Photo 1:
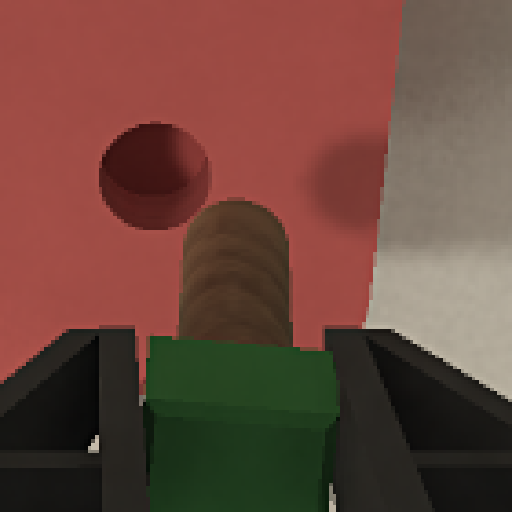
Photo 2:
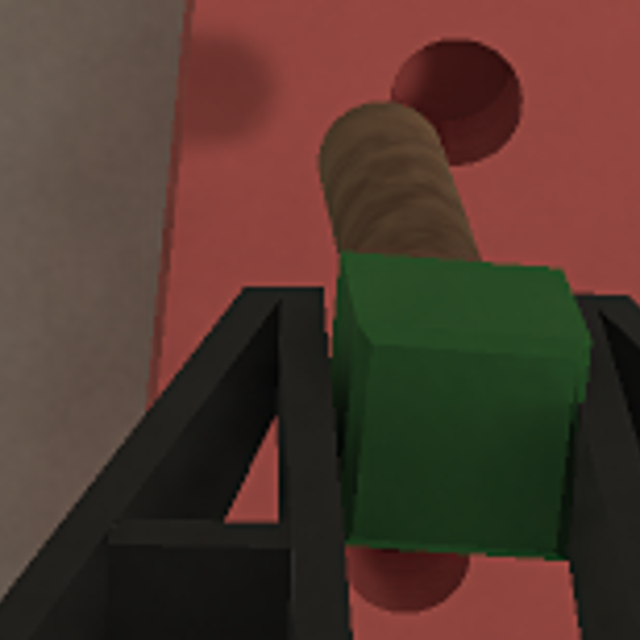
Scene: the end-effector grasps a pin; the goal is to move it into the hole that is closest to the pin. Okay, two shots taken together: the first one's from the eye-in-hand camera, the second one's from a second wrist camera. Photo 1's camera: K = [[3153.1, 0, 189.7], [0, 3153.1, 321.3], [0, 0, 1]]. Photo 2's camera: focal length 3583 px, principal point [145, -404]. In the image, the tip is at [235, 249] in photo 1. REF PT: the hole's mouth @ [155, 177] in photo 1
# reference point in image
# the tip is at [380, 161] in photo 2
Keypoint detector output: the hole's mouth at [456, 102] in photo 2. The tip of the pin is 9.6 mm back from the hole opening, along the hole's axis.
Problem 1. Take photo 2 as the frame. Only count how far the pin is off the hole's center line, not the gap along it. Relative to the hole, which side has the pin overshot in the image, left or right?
Left

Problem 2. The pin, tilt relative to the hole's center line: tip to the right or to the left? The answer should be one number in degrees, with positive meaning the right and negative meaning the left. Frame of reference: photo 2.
-3

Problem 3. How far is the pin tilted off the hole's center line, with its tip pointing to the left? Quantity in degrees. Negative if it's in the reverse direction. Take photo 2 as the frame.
3

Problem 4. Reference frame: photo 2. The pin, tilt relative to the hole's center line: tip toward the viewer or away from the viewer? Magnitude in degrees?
Away, 1°

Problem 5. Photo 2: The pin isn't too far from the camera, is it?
No, it isn't.

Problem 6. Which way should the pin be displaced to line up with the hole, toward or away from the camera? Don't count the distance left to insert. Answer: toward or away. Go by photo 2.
away
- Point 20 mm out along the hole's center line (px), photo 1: [165, 308]
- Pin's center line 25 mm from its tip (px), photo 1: [233, 457]
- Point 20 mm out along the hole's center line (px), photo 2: [489, 276]
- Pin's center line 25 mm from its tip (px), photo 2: [449, 398]
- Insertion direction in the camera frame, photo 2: [0.02, -0.20, 0.98]
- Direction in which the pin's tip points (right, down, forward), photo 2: [-0.03, -0.17, 0.98]
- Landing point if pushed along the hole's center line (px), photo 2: [371, 85]
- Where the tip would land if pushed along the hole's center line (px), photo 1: [227, 190]
